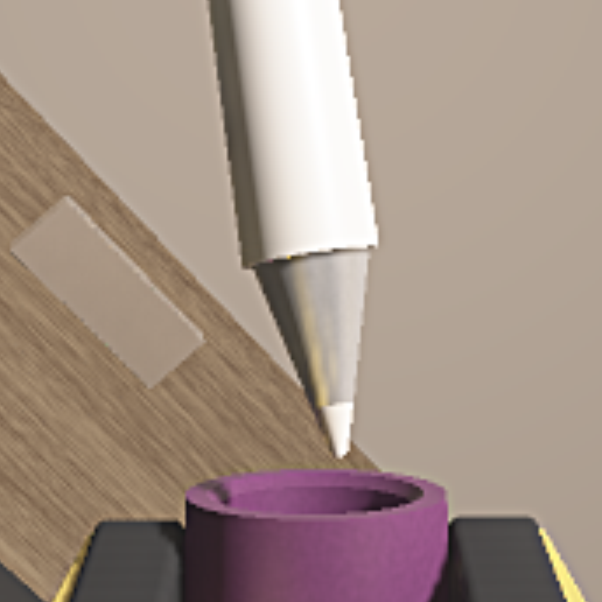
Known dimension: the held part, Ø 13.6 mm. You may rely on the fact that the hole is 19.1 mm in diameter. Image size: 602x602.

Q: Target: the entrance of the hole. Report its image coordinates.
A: (315, 491)

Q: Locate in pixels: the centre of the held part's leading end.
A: (339, 456)

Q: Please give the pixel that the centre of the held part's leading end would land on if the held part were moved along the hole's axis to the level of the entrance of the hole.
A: (340, 509)

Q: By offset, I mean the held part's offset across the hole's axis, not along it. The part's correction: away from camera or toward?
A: Away from the camera.

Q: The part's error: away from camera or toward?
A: Toward the camera.

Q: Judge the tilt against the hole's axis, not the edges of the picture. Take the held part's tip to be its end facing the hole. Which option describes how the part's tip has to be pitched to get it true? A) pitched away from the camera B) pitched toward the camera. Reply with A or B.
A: A

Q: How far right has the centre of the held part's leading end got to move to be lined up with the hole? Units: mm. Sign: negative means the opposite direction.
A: -2.3

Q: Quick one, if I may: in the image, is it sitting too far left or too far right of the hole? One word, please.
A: right

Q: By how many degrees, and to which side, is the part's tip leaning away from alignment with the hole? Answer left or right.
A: 8 degrees, right

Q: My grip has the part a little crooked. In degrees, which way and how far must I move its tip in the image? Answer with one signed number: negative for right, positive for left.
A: 8°
